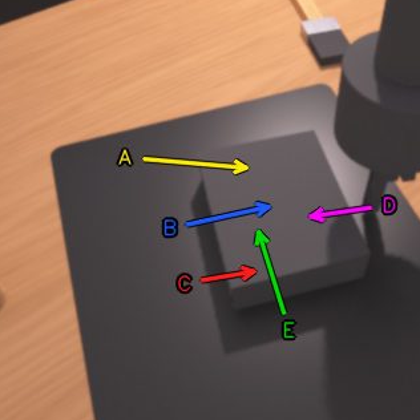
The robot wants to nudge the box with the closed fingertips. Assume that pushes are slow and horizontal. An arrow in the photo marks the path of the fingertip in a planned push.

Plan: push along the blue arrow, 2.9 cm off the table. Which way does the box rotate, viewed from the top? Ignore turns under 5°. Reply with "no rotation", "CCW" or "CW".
no rotation
